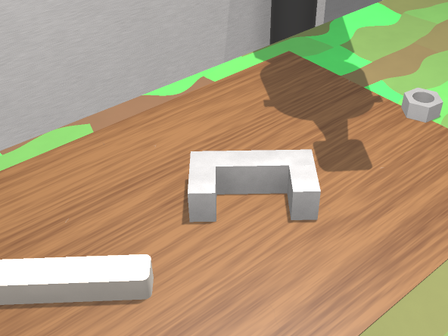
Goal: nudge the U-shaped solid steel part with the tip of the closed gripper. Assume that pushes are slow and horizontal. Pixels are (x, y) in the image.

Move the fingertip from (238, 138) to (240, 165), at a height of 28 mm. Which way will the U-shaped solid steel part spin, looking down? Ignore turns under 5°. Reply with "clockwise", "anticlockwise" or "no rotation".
anticlockwise
